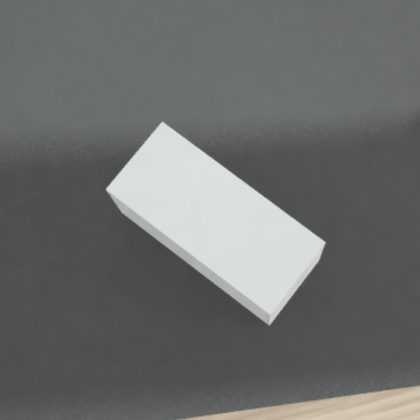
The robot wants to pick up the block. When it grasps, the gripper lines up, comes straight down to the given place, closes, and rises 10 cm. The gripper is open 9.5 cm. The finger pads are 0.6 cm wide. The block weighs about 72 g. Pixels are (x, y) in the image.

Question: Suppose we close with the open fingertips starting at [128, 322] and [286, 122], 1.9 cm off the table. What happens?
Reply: It's held firmly, and lifts cleanly.
